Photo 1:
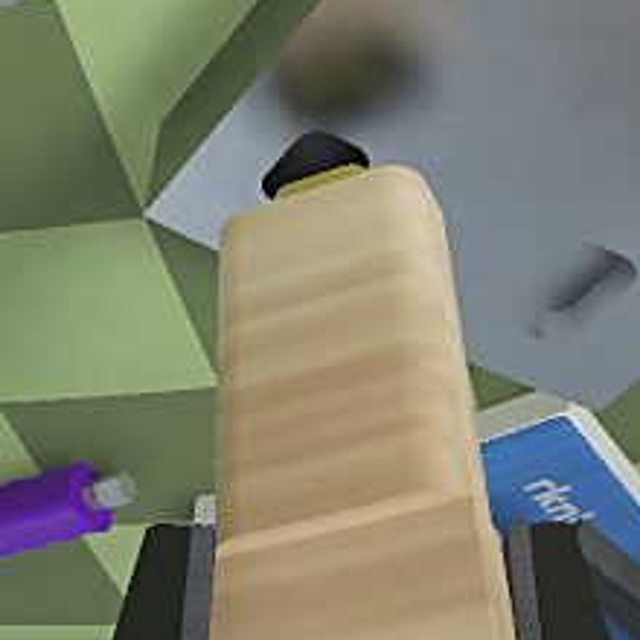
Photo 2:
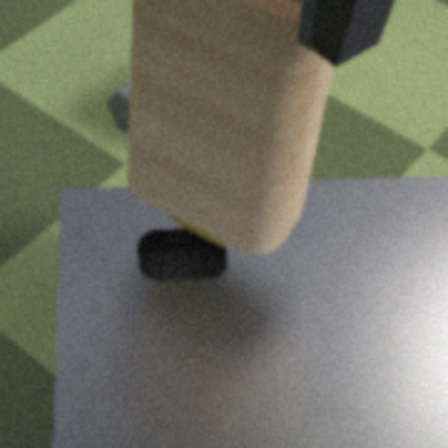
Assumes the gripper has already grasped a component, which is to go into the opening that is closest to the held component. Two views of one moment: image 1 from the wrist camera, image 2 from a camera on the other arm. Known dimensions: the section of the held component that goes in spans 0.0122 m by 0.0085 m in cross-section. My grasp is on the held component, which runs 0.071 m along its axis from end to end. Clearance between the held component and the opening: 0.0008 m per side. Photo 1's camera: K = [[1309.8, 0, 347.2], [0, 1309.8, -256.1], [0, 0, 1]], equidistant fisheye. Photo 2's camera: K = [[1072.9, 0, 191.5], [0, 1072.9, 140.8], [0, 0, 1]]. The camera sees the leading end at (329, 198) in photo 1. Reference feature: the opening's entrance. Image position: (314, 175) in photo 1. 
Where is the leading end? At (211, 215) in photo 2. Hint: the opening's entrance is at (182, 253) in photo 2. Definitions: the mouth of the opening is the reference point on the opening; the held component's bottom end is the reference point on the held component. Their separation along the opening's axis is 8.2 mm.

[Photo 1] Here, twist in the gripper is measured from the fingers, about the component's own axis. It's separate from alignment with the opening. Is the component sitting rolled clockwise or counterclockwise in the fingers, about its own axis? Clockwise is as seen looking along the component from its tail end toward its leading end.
counterclockwise
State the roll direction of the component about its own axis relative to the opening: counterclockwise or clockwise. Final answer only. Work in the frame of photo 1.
clockwise
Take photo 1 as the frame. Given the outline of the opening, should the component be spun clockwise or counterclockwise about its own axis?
counterclockwise
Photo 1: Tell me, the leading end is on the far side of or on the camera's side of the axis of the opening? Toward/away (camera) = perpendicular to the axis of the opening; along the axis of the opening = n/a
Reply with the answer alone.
camera's side
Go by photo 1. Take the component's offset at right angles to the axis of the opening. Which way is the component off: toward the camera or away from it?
Toward the camera, 3.8 mm.
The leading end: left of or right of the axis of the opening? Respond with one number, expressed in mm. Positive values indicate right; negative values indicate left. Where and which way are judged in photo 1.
1.8
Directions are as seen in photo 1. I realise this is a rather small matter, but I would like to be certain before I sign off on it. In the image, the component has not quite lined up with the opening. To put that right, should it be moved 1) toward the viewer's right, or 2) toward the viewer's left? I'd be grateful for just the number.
2
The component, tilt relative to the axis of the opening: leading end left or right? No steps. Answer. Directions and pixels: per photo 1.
left
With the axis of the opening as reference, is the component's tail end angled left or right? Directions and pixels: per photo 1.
right
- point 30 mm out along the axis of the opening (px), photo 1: (307, 358)
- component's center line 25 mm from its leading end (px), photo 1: (340, 359)
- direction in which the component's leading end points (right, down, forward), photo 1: [-0.06, -0.40, 0.92]
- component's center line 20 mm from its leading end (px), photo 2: (222, 124)
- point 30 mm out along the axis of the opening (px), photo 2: (186, 112)
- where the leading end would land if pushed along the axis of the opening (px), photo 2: (209, 250)
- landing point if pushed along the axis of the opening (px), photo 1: (330, 152)
